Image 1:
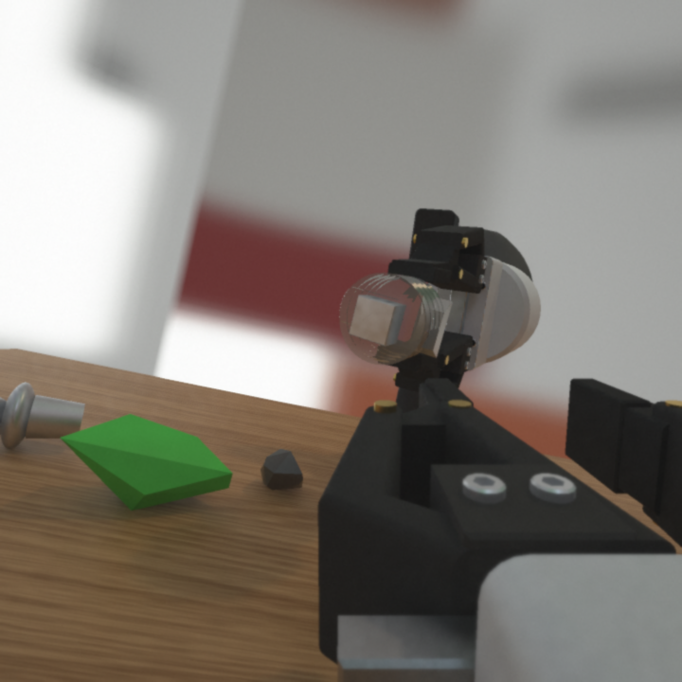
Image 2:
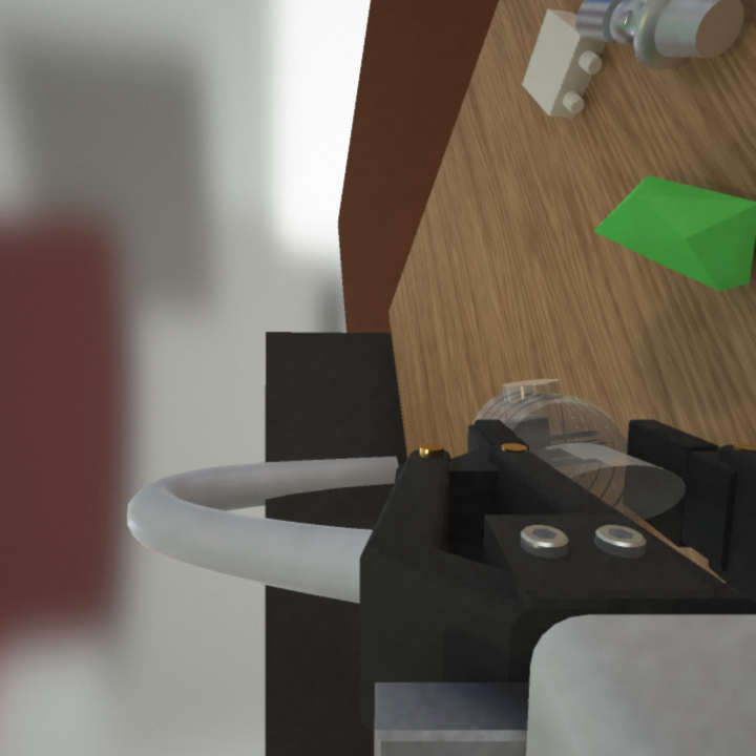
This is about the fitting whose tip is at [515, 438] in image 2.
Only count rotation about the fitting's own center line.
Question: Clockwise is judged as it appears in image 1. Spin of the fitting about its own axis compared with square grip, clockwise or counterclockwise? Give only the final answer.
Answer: clockwise

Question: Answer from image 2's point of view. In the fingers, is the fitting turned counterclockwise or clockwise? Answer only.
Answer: counterclockwise

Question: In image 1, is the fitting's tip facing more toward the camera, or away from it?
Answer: toward
